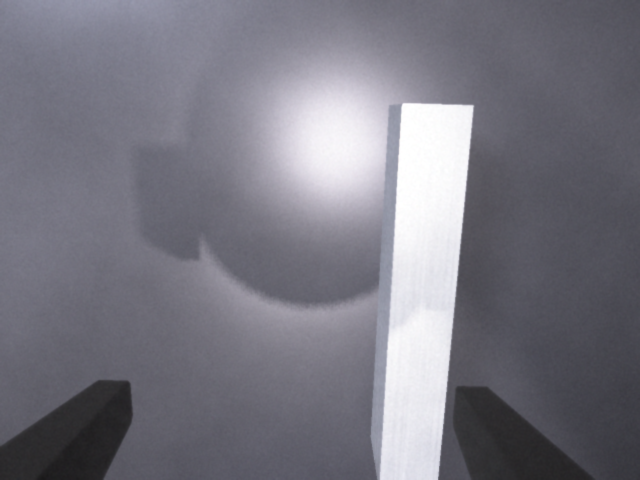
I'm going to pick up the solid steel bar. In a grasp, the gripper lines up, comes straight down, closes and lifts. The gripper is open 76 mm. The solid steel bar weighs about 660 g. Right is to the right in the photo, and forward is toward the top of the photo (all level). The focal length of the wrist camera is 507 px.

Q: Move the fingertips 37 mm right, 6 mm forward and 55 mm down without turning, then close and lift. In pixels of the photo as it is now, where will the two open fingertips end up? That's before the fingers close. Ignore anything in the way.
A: (298, 294) and (522, 298)

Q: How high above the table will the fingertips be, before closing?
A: 23 mm

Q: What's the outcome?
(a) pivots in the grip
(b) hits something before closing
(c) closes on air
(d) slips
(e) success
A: e

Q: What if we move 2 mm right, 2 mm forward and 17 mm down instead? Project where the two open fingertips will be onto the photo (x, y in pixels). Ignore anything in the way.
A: (162, 358) and (446, 363)

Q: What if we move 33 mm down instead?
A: (171, 338) and (426, 343)

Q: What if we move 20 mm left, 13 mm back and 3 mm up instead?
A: (46, 457) and (368, 462)
